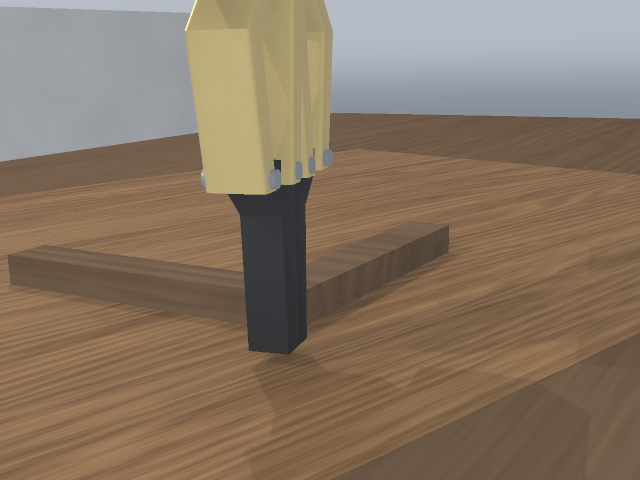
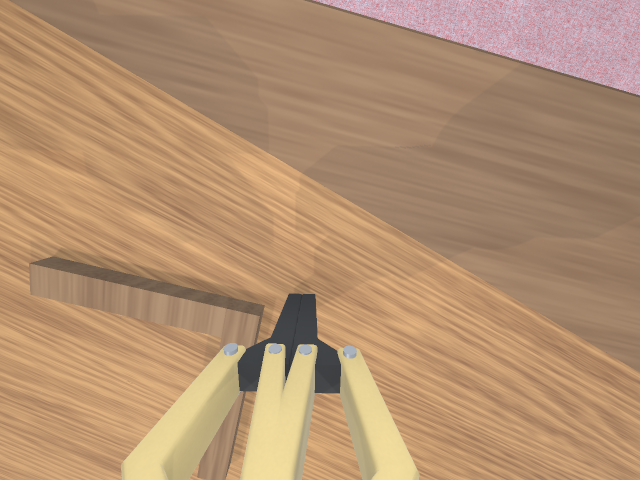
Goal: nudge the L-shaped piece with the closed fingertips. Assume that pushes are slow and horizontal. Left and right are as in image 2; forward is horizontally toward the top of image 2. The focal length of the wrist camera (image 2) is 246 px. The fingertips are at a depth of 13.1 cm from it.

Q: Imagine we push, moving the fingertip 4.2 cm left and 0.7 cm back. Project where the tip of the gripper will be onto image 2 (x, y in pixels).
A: (223, 314)

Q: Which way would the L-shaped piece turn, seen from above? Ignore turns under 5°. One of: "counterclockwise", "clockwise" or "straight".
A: counterclockwise
